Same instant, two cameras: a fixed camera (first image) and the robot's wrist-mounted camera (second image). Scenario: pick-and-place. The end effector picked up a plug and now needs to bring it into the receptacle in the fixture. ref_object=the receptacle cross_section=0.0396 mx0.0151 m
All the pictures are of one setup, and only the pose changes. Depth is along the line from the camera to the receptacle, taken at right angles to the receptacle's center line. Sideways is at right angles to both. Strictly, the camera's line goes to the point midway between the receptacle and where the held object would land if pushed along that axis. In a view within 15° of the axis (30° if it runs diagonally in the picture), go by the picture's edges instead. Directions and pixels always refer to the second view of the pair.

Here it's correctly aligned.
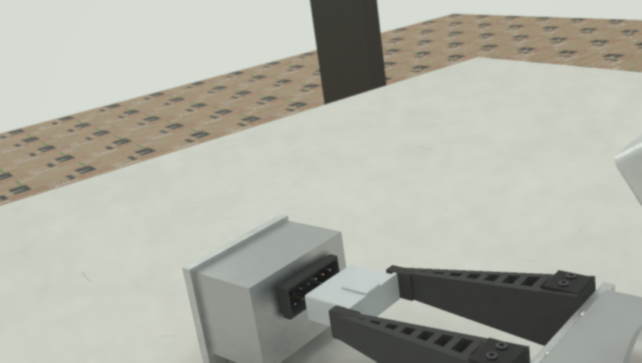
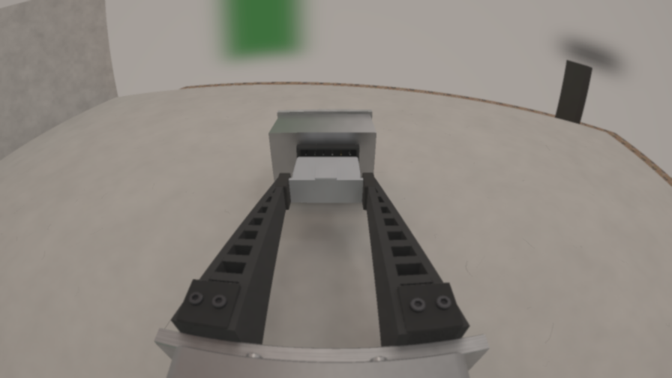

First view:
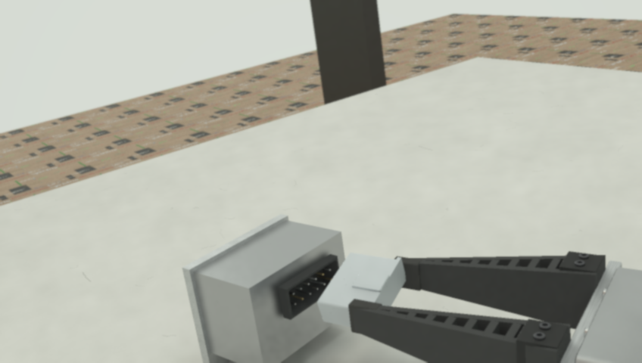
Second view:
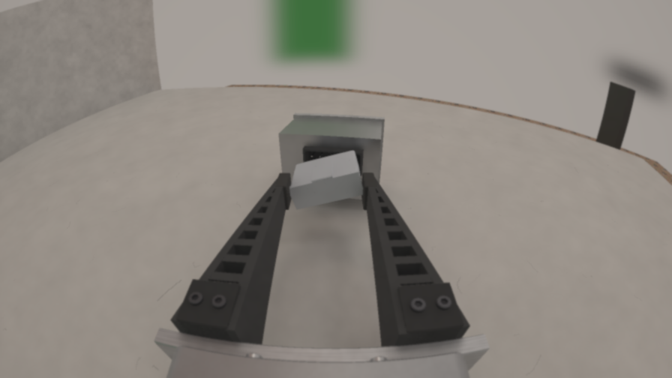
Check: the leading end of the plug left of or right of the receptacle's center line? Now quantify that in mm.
left, 1.7 mm
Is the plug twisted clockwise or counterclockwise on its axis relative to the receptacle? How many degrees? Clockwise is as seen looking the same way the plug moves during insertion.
counterclockwise, 15°
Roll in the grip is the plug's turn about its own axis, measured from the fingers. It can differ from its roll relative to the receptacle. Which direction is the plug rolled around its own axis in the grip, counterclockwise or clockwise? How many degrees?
counterclockwise, 15°
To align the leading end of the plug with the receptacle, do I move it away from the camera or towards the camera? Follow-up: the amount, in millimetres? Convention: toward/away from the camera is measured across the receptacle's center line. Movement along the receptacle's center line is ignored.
away, 4.0 mm
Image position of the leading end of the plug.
(327, 166)

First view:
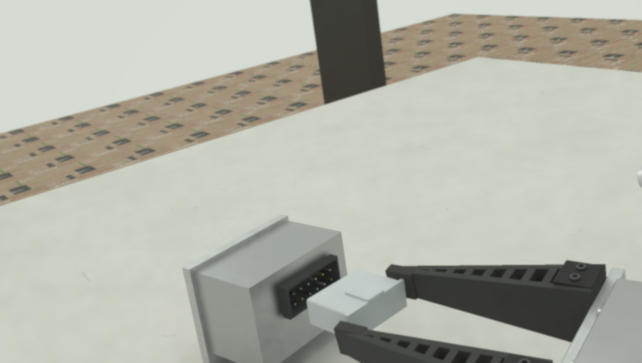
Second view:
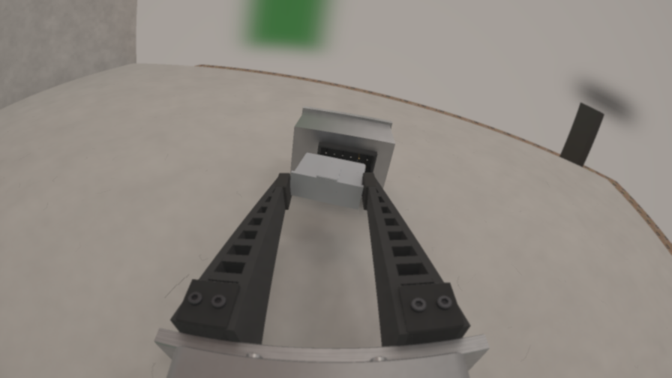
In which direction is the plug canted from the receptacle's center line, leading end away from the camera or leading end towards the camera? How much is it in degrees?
0°
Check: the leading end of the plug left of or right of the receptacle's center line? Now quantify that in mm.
left, 7.3 mm
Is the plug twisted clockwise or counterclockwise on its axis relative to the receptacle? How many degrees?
0°
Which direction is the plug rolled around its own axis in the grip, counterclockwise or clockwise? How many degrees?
clockwise, 8°
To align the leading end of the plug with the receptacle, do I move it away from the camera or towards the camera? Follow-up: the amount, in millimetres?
away, 3.9 mm
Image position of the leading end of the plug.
(334, 168)
